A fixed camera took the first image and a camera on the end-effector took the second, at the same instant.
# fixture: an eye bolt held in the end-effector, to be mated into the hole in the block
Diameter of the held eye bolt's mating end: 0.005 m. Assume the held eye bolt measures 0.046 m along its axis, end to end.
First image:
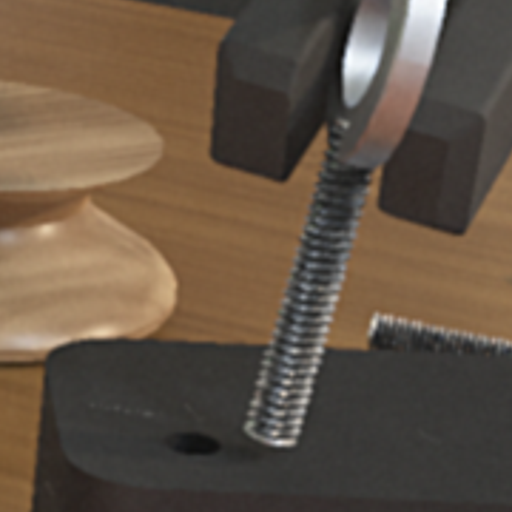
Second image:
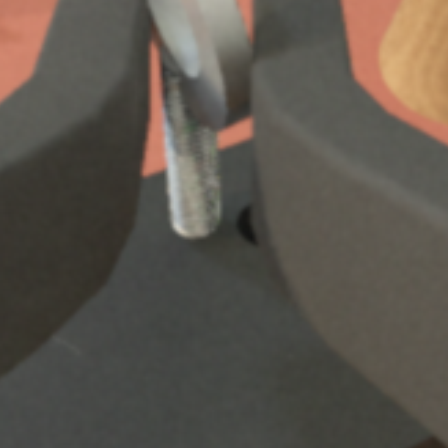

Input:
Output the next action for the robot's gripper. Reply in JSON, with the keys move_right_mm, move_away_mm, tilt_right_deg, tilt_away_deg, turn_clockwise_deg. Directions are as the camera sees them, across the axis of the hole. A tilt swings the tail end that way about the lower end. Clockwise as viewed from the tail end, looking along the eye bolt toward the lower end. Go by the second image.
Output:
{"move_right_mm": 6.8, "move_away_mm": 1.6, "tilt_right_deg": 4, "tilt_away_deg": 10, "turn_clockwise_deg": 0}
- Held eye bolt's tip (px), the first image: [269, 438]
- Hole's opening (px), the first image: [192, 443]
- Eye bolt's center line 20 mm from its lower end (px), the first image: [331, 222]
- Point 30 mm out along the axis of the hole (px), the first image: [234, 120]
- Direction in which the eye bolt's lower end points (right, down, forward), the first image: [-0.22, 0.89, 0.41]
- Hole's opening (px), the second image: [263, 224]
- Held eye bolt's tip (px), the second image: [196, 215]
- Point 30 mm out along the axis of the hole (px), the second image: [294, 12]
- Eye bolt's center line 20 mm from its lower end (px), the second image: [189, 107]
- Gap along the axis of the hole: 1.9 mm
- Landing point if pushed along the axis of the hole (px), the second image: [194, 227]
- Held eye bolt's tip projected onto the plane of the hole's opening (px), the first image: [266, 457]
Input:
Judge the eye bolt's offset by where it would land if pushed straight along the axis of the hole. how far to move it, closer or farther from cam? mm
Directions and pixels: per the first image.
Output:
farther, 1.2 mm
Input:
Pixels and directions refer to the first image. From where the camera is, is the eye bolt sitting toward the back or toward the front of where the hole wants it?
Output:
front
